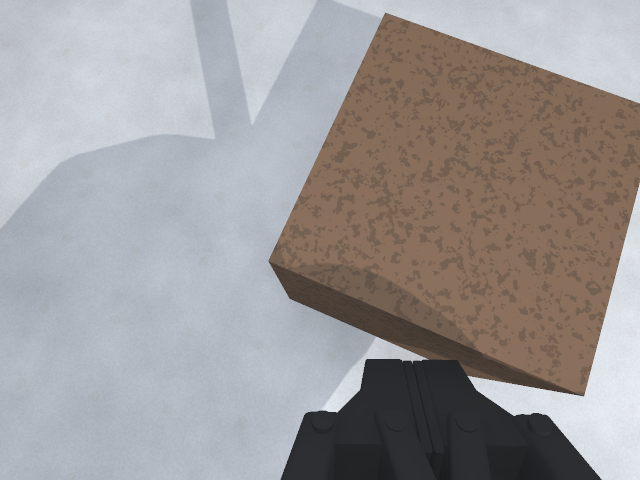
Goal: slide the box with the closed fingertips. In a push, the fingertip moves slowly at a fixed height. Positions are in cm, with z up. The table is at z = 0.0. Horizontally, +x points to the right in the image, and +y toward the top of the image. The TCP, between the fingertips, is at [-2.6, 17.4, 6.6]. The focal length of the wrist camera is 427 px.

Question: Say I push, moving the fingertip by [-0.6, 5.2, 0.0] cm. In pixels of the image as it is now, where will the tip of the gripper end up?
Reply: [379, 192]

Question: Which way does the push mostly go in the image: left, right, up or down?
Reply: up

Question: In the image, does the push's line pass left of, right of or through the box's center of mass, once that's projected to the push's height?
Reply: Left of it

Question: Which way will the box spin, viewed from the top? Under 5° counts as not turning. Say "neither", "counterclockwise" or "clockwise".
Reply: clockwise

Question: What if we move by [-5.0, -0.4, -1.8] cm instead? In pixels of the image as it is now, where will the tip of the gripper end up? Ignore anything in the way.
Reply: [228, 393]

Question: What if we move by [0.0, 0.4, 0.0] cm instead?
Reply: [407, 363]

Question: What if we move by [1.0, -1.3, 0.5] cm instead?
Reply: [458, 441]

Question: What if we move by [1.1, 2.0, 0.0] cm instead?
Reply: [443, 302]

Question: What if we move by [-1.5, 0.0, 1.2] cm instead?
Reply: [355, 385]

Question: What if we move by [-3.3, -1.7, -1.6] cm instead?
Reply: [285, 440]
